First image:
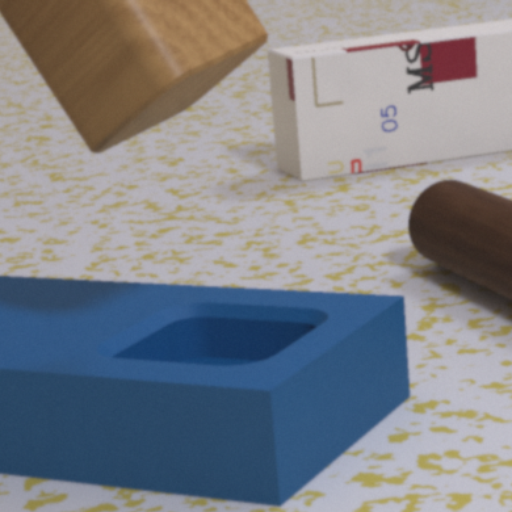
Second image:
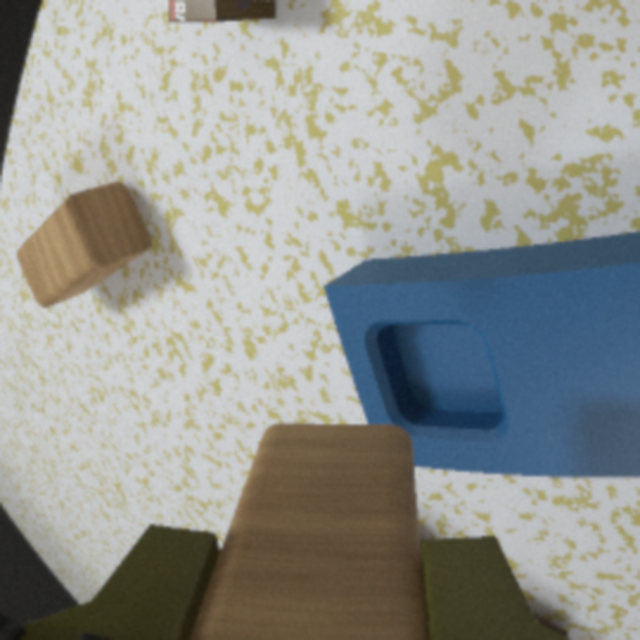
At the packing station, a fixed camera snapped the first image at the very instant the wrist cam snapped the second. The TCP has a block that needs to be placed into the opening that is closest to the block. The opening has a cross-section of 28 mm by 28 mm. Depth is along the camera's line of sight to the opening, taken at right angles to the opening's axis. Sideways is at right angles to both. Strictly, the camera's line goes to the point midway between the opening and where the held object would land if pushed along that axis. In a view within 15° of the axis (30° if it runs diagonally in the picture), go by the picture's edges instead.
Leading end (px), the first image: (182, 97)
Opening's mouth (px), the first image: (214, 332)
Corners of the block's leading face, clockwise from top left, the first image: (89, 158), (175, 83), (274, 35), (188, 109)
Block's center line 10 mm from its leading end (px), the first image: (147, 43)
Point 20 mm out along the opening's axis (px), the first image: (202, 213)
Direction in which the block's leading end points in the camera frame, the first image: [0.55, 0.84, 0.03]
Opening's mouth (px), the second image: (434, 383)
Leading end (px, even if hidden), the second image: (339, 482)
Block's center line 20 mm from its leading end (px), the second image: (332, 551)
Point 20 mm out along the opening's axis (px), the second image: (389, 431)
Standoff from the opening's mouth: 39 mm
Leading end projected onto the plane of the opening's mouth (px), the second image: (437, 380)
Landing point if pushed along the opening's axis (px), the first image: (205, 333)
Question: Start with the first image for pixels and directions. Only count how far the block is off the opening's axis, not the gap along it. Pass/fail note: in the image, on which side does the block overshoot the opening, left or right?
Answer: Left
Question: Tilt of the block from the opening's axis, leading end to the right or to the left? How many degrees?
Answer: Right, 28°
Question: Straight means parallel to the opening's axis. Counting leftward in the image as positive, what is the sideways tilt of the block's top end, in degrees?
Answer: 28°
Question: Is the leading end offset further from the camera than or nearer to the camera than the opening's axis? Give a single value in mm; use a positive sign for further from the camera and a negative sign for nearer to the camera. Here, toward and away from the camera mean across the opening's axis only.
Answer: 0
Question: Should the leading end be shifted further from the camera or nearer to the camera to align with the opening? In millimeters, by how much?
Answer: 0 mm
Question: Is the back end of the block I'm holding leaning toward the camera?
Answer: No.
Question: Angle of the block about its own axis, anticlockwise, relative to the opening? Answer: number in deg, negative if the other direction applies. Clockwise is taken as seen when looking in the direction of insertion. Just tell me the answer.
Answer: -13
